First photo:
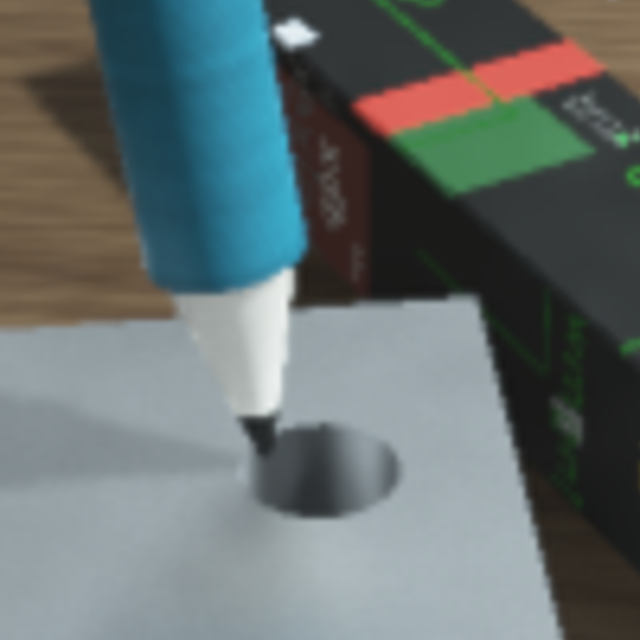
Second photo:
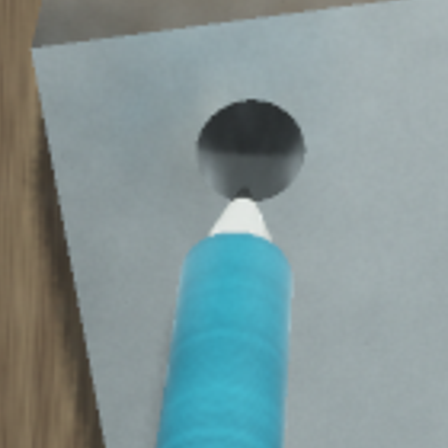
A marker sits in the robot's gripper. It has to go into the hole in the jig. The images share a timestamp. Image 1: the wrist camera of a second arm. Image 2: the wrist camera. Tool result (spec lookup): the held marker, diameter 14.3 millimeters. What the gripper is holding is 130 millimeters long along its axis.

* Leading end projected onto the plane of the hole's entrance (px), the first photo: (265, 465)
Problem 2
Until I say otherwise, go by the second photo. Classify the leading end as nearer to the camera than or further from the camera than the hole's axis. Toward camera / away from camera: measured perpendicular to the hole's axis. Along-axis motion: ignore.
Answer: Further
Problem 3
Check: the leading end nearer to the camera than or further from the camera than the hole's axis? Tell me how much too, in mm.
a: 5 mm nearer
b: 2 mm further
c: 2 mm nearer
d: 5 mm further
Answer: d
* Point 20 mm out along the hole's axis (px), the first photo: (318, 284)
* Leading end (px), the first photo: (265, 452)
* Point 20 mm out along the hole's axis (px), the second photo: (257, 213)
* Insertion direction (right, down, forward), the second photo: [0.00, -0.55, 0.84]
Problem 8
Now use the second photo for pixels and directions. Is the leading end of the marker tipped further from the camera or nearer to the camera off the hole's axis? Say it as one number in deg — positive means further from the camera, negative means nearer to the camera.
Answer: -8
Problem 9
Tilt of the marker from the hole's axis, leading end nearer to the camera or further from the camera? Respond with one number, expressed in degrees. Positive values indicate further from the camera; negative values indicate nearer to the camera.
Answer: -8
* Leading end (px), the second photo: (244, 191)
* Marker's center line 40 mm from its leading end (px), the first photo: (183, 44)
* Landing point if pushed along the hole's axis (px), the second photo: (244, 186)
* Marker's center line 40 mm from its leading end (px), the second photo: (226, 378)
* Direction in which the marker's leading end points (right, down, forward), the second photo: [0.09, -0.67, 0.74]
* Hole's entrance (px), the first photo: (320, 470)
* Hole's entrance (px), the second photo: (250, 152)
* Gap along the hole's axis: 1 mm
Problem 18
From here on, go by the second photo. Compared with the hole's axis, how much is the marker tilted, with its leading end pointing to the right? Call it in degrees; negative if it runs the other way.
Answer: +6
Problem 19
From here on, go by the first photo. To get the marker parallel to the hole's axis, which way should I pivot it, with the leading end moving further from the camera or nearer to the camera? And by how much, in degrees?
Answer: Further, 6°
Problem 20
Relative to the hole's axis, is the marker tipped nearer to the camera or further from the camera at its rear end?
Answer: Further
